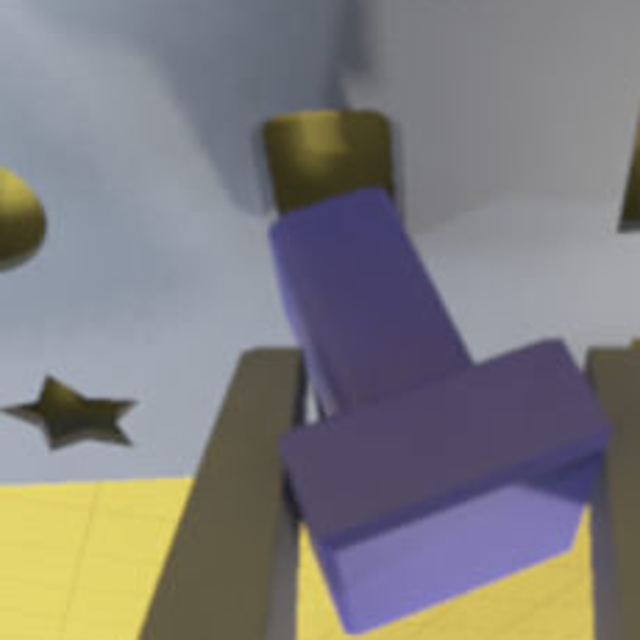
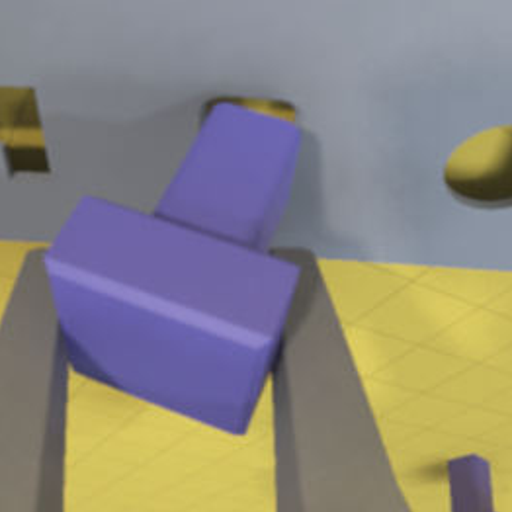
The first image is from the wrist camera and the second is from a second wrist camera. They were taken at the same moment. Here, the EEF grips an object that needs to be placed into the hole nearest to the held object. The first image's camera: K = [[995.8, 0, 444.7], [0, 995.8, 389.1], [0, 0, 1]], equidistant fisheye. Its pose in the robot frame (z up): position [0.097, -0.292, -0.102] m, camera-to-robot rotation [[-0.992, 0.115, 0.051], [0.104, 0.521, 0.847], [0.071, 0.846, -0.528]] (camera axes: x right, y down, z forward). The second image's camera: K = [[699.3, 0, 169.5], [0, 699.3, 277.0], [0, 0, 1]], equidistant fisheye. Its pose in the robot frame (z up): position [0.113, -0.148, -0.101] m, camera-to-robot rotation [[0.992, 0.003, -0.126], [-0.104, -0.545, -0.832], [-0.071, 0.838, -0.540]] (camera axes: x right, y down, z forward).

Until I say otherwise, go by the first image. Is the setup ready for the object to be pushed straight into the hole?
Not yet. Tilt the object's tail end 19° to the left, pivoting on its tip. Move the object 4.2 mm nearer to the camera. Then push it straight in.
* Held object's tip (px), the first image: (334, 257)
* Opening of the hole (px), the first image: (331, 182)
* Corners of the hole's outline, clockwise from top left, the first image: (257, 123), (390, 113), (397, 235), (280, 242)
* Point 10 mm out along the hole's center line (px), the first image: (331, 259)
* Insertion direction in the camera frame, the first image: [-0.07, -0.85, 0.53]
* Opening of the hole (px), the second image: (247, 146)
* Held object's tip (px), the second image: (251, 158)
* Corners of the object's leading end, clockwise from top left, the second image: (213, 99), (303, 126), (285, 213), (206, 187)
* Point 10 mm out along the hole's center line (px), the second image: (247, 200)
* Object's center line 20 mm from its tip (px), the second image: (196, 270)
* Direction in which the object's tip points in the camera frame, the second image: [0.39, -0.76, 0.53]
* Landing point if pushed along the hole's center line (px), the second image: (251, 126)
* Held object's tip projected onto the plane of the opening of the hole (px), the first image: (333, 210)
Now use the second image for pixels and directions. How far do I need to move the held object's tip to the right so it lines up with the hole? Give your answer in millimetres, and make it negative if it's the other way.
-0.5
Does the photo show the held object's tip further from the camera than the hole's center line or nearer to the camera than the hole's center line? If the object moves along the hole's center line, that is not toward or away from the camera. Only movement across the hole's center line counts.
Nearer
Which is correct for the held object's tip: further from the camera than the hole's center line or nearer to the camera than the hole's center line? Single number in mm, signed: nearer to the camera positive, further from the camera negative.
4.2
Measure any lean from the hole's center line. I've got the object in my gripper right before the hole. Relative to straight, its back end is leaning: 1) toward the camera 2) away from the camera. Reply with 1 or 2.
1
